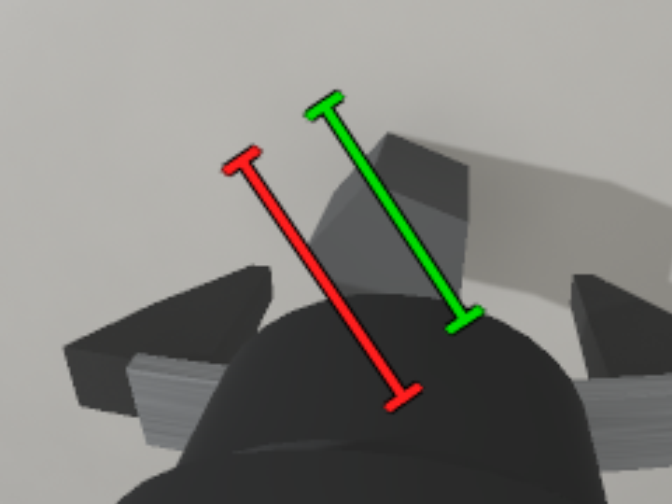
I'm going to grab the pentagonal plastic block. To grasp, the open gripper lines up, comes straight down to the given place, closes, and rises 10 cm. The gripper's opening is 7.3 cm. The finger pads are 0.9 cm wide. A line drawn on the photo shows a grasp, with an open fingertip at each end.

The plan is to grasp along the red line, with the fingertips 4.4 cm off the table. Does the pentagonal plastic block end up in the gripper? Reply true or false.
false
